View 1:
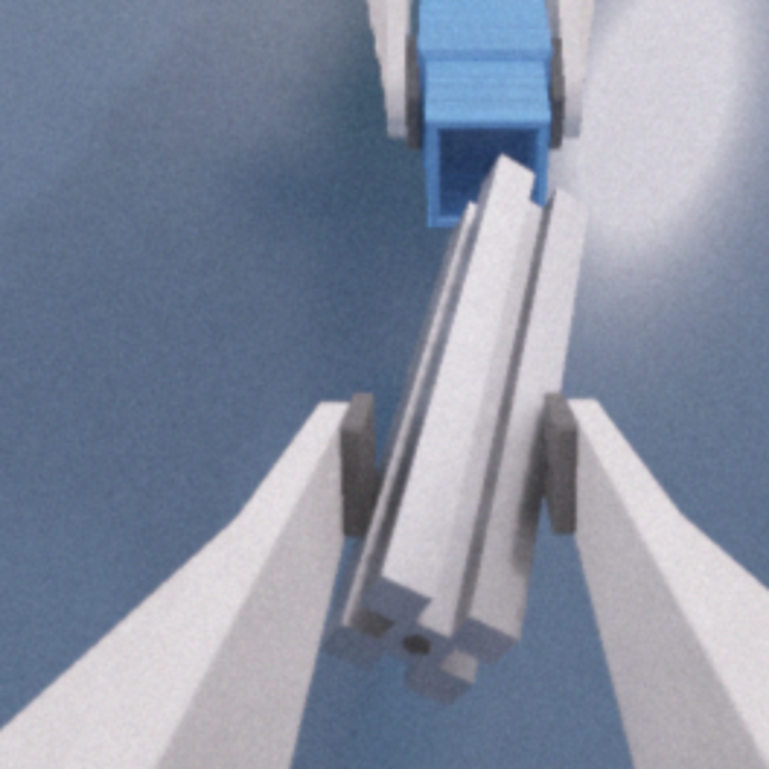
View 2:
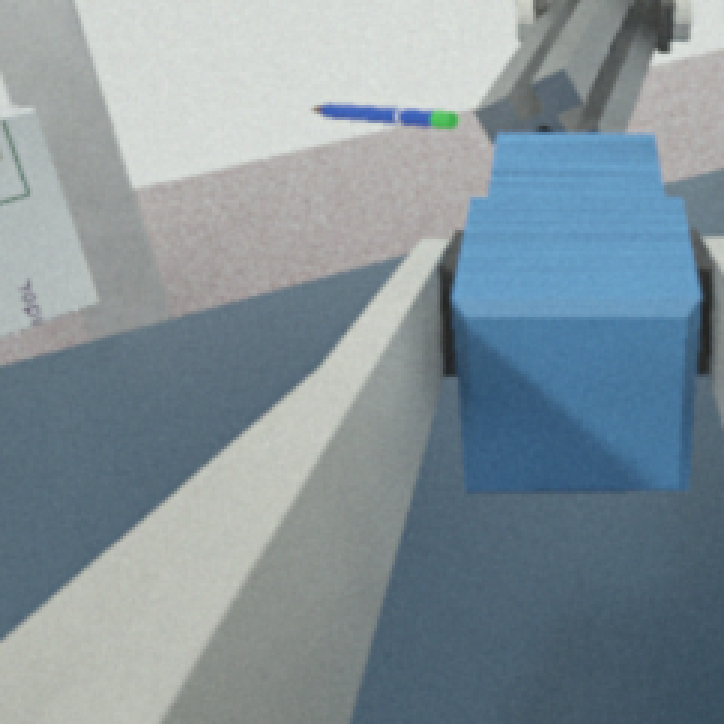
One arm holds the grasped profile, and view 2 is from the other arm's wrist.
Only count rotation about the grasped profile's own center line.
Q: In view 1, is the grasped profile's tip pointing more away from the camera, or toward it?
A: Away

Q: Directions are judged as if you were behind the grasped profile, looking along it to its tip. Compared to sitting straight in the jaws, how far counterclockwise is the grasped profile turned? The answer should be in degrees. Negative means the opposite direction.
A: -29

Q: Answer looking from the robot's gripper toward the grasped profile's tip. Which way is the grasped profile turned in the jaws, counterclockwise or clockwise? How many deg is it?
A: Clockwise, 29°

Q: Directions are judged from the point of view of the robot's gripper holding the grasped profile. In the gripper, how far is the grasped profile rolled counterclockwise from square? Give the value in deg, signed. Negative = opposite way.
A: -29

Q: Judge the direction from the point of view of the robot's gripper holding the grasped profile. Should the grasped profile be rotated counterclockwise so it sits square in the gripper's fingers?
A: Yes
